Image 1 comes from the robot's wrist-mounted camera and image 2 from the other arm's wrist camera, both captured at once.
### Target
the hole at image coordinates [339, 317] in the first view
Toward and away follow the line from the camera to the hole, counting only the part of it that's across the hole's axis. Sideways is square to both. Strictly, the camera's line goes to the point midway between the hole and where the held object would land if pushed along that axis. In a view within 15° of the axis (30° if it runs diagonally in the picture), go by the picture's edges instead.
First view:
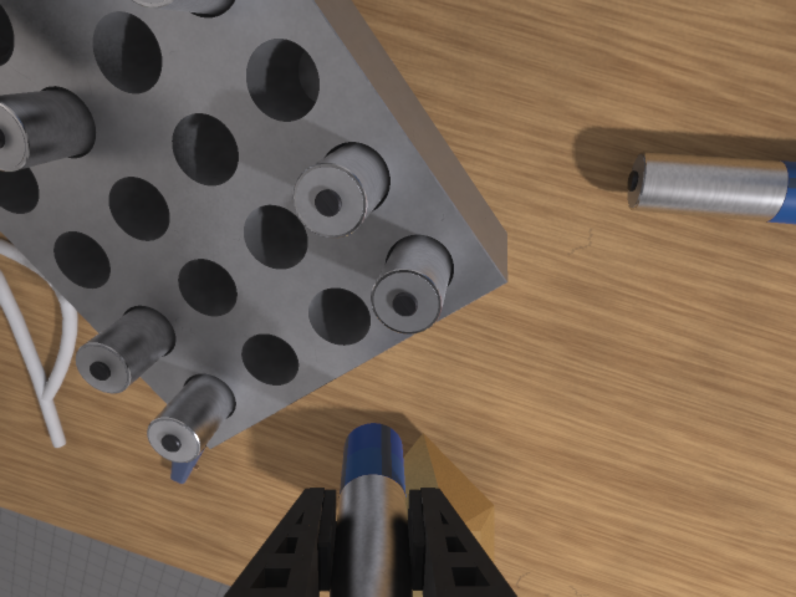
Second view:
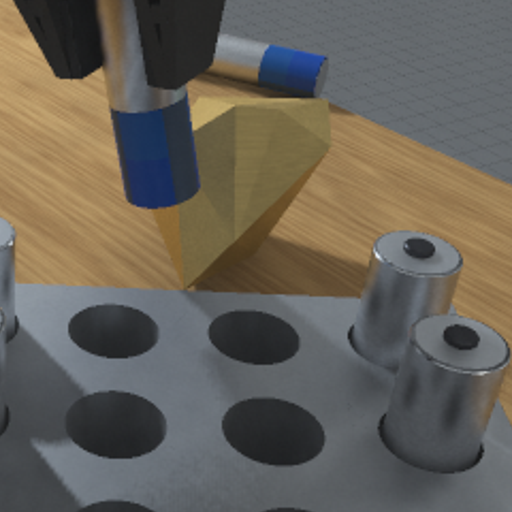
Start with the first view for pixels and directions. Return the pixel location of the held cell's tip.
(373, 447)

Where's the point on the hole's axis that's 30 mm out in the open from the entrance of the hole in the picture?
(296, 387)

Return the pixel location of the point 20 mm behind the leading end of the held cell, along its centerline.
(372, 504)

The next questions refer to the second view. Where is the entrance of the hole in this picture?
(113, 330)

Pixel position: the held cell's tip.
(162, 192)

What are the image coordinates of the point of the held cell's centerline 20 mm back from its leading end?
(147, 93)

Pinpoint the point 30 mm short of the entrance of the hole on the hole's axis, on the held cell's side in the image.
(125, 176)

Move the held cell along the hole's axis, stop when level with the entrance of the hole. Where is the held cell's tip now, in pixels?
(157, 242)

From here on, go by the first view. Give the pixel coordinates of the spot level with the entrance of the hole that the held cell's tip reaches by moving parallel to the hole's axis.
(382, 418)

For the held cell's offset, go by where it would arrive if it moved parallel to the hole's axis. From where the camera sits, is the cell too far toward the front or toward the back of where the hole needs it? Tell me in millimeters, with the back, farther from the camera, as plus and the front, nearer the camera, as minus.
+23 mm

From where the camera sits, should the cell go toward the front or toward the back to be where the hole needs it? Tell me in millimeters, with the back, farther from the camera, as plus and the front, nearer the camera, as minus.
-23 mm

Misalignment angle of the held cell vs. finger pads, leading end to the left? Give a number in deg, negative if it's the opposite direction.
0.0

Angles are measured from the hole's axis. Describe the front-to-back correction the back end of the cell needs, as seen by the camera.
Leaning away from the camera

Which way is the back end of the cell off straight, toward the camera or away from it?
Toward the camera, by 9.6°.

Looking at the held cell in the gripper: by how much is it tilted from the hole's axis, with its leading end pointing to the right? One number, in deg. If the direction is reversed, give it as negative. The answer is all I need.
-9.3

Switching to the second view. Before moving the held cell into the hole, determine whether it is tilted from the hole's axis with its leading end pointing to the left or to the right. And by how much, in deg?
13.3 degrees right

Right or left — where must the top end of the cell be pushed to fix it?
It must be pushed to the right.
